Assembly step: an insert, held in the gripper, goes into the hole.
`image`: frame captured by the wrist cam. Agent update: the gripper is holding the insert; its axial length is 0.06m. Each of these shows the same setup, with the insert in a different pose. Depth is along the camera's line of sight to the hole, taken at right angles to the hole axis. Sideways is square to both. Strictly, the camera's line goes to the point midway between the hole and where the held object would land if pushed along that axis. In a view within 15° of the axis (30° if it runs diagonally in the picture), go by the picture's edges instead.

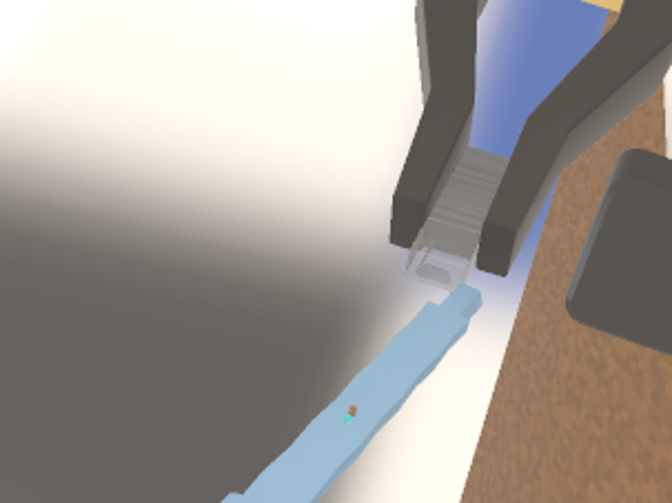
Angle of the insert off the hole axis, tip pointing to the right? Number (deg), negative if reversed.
+13

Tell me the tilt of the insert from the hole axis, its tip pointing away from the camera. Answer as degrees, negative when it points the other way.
+4

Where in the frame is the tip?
[469, 292]

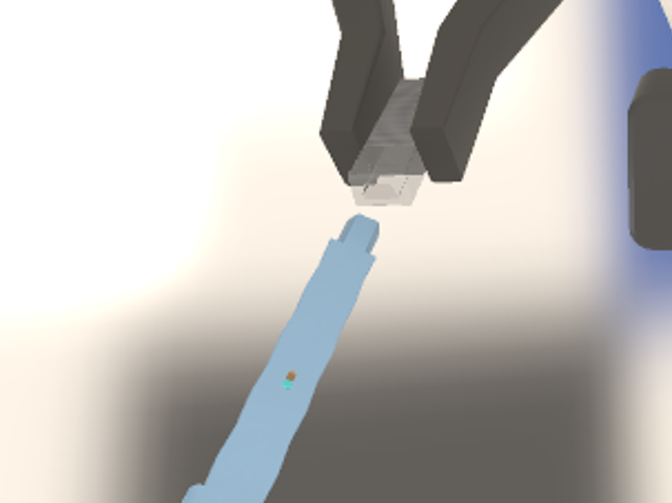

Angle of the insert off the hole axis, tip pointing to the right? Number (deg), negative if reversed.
0

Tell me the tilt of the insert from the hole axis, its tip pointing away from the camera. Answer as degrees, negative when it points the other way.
0

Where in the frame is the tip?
[366, 222]

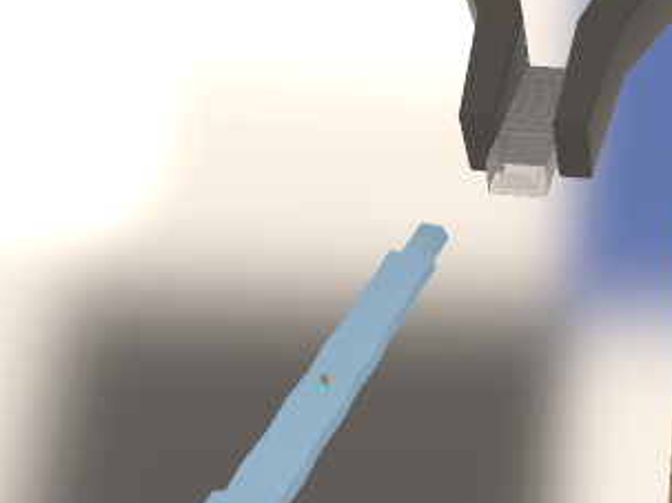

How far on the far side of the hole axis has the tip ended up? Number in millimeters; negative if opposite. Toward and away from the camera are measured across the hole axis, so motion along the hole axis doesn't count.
+8.0

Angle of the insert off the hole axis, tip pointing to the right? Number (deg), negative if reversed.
+6

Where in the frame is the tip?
[432, 229]

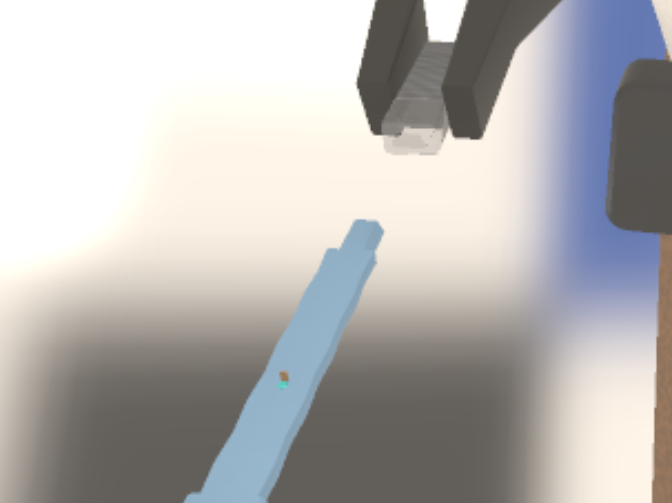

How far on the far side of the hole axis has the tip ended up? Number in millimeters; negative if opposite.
0.0

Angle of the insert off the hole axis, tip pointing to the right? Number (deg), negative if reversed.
0

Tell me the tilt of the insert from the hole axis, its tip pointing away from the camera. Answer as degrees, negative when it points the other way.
0

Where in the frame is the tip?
[366, 225]

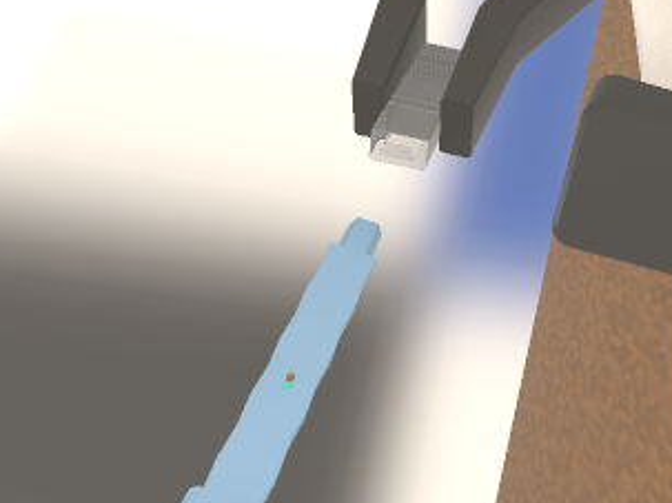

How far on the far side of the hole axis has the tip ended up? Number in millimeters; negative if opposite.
+3.2

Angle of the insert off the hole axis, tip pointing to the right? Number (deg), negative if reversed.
-1

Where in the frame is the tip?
[367, 225]

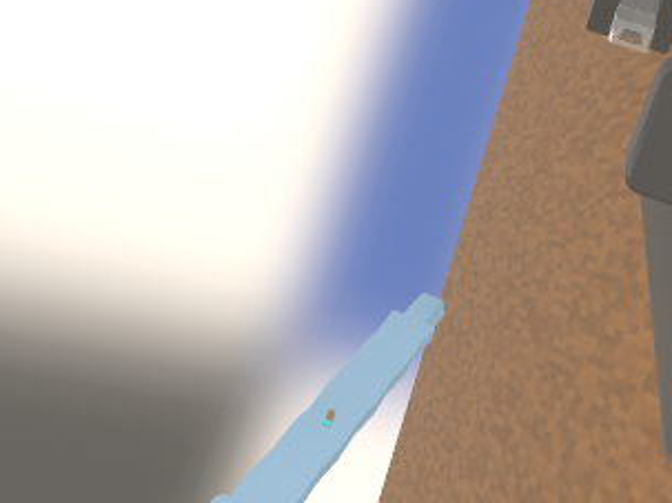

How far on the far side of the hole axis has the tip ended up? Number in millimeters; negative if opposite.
+13.6

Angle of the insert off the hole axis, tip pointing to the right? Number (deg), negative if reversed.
+11

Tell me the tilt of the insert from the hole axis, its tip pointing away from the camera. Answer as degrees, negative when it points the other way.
+5

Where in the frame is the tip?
[431, 302]

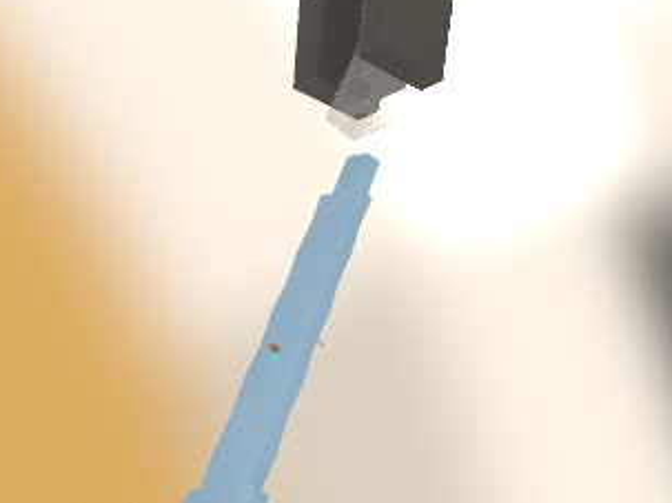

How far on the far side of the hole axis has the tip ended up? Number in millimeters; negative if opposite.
-8.2

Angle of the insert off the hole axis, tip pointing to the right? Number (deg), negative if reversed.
0

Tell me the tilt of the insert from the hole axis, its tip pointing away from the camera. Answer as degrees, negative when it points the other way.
0

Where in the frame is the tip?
[361, 159]

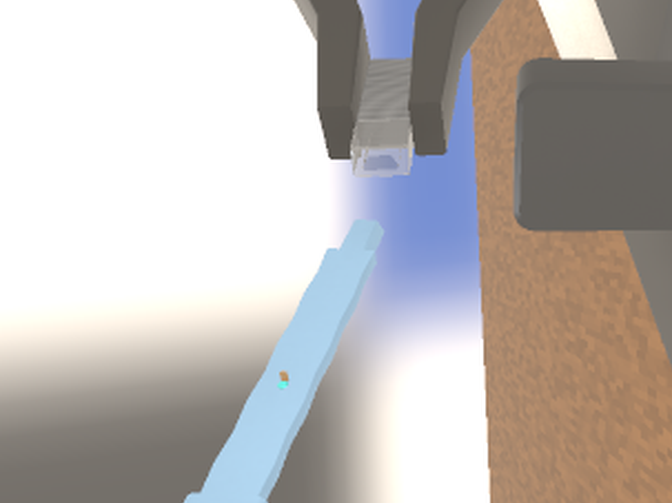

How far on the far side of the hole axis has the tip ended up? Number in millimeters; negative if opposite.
-1.4

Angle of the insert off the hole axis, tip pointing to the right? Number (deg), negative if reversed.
+11

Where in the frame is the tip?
[366, 225]
